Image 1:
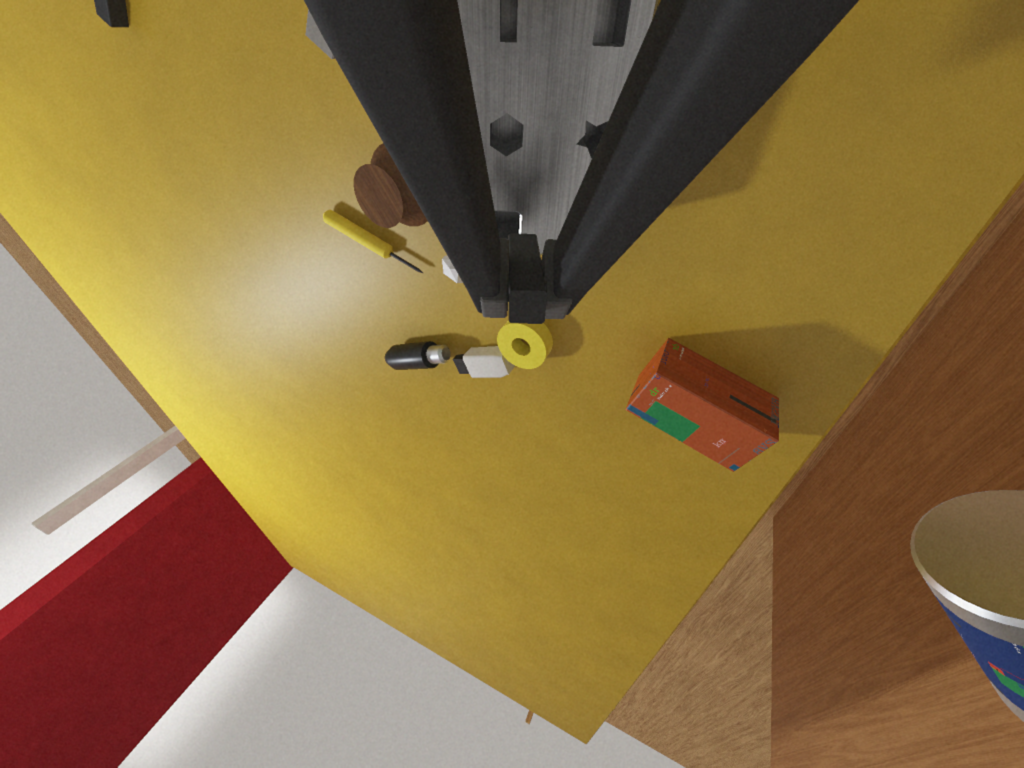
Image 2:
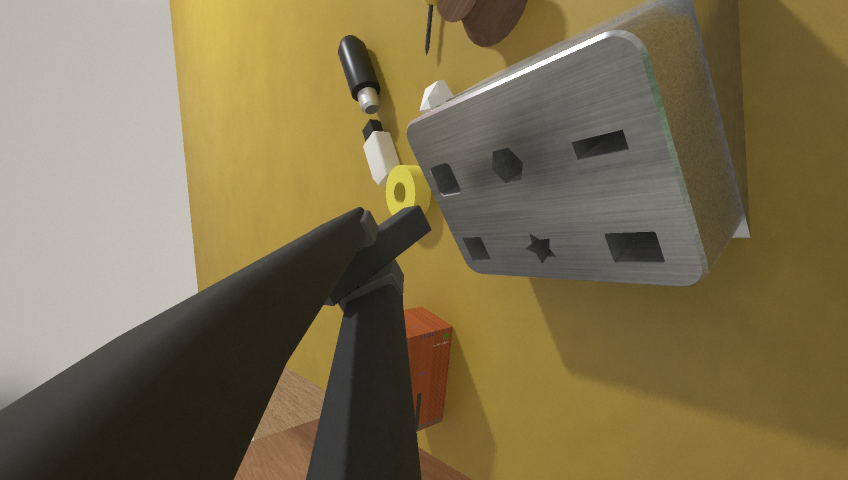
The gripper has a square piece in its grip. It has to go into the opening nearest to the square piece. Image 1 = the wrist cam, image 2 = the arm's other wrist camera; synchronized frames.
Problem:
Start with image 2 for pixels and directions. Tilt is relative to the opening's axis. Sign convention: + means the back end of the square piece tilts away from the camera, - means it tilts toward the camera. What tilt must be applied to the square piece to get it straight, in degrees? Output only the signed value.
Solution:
+3

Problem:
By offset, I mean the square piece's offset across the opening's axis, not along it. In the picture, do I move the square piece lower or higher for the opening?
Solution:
Move it higher in the picture.
